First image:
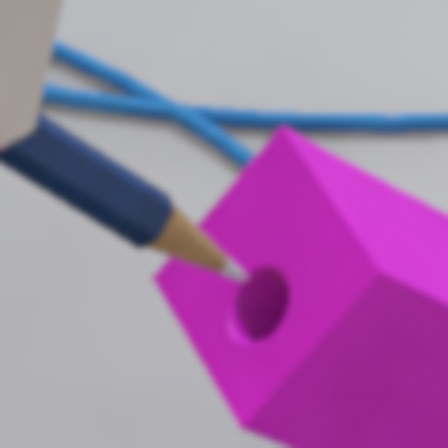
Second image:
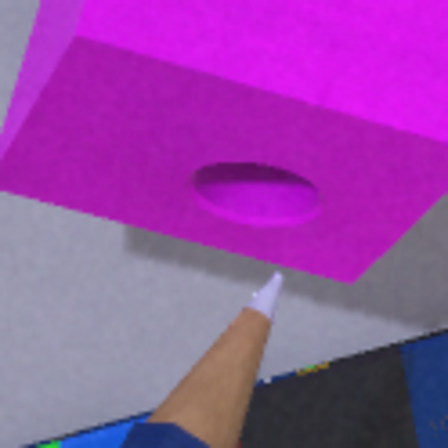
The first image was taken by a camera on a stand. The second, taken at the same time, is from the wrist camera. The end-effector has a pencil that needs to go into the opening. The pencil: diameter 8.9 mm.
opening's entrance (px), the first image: [258, 304]
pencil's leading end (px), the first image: [244, 278]
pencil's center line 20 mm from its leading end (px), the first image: [131, 207]
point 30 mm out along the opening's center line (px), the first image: [108, 237]
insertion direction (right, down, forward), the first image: [0.64, 0.32, 0.70]
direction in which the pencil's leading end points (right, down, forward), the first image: [0.74, 0.49, 0.46]
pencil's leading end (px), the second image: [279, 276]
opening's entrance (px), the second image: [255, 195]
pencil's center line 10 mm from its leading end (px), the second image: [220, 385]
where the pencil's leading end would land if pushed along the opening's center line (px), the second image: [296, 185]
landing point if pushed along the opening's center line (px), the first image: [281, 295]
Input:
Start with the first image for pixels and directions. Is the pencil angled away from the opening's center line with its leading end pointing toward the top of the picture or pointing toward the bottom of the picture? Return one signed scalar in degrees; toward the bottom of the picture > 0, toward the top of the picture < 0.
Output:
+7
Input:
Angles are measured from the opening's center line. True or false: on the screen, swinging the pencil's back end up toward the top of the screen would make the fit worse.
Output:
True
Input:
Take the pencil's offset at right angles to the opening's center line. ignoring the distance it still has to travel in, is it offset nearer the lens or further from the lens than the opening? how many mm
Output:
nearer the lens, 3.7 mm
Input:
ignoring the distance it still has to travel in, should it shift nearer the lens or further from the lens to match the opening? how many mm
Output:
further from the lens, 3.7 mm
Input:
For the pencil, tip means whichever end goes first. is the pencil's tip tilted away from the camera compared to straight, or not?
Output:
no
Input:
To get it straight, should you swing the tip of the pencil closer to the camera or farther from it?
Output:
farther
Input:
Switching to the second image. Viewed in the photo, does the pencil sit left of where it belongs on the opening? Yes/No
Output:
No
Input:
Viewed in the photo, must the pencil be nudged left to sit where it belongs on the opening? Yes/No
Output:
Yes
